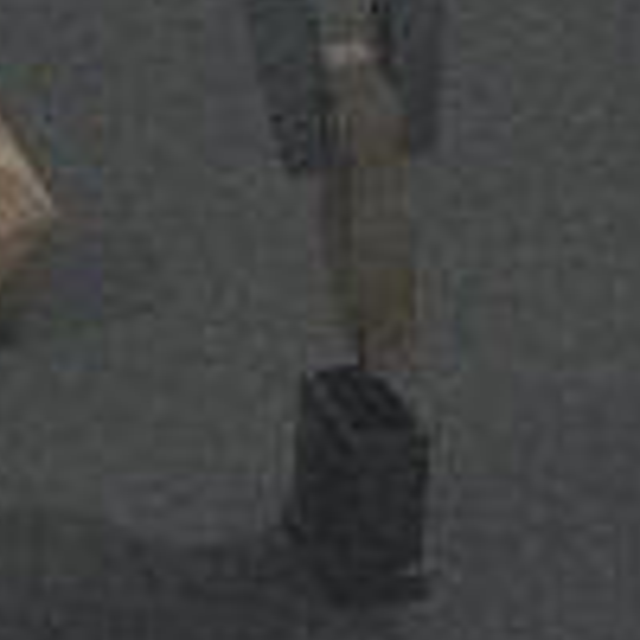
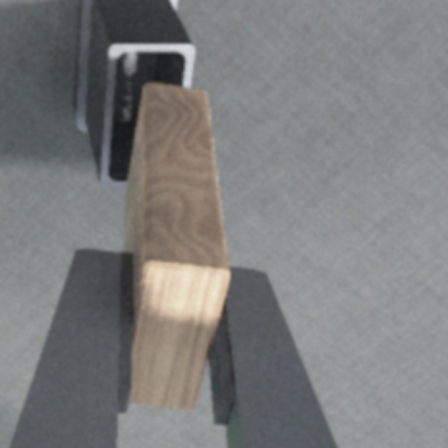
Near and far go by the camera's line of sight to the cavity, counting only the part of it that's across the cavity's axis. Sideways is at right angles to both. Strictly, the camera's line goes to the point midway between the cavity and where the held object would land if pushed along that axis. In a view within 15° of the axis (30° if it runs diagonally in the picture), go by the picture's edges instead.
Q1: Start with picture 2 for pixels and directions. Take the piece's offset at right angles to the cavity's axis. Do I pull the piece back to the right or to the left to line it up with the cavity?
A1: left
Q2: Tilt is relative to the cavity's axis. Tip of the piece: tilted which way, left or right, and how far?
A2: 9° to the right
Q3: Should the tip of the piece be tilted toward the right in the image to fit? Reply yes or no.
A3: no
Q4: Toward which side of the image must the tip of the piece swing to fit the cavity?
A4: Left
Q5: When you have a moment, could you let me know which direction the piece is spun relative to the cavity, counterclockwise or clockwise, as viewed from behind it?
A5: Clockwise
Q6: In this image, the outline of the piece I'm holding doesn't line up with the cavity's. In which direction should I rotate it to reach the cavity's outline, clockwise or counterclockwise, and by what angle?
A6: Counterclockwise, 4°.
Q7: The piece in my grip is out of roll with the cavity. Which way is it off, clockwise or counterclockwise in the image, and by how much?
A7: Clockwise, by 4°.
